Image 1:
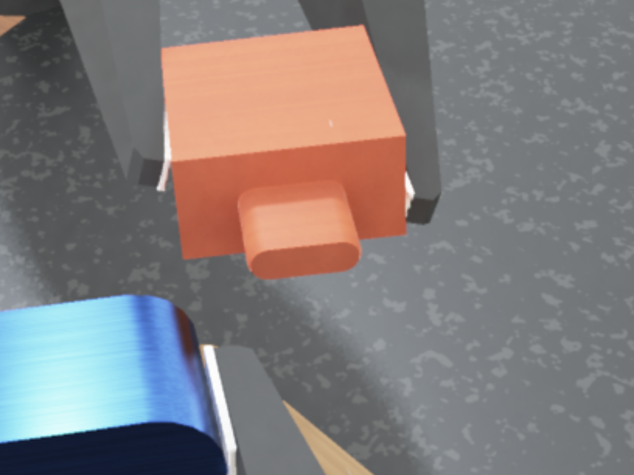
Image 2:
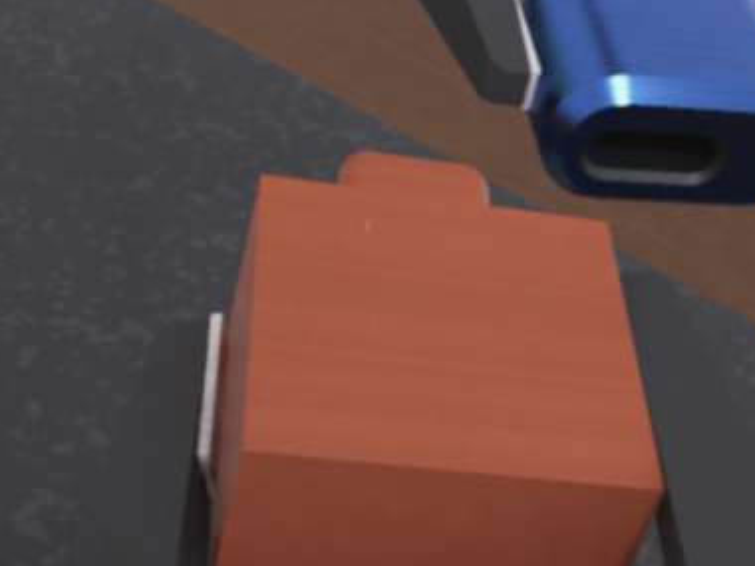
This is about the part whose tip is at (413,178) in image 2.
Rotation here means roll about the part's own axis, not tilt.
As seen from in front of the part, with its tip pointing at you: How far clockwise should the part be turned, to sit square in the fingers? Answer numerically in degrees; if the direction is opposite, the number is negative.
17

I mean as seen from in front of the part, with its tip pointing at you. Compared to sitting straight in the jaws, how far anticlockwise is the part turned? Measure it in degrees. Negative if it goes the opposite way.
17

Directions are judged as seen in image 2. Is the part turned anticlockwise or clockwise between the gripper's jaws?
clockwise

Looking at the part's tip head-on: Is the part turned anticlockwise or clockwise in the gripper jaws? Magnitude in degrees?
anticlockwise, 17 degrees
